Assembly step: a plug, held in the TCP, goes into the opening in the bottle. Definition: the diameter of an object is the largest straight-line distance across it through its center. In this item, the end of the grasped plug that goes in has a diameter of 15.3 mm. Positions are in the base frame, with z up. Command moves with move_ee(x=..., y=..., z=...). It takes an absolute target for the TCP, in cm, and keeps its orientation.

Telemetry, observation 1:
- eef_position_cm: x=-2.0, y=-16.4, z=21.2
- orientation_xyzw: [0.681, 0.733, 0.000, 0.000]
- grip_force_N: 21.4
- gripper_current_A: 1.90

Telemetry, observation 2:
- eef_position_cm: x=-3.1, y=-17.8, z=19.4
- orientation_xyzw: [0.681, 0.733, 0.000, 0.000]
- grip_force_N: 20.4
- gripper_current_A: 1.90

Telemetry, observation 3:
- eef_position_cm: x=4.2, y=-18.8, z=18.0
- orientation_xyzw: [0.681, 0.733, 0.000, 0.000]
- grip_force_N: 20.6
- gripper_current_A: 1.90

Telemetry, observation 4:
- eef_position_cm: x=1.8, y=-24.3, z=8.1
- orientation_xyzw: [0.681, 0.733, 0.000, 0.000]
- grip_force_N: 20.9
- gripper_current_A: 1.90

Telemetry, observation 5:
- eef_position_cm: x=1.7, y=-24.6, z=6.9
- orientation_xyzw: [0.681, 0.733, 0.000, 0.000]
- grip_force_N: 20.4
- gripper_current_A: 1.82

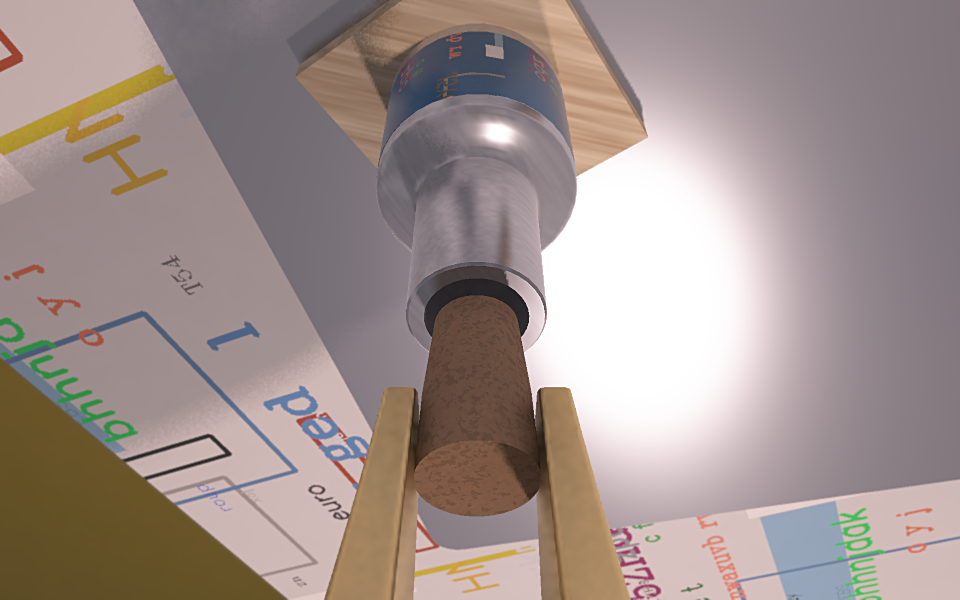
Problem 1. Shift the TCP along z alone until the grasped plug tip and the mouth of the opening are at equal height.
move_ee(x=1.7, y=-24.6, z=6.7)
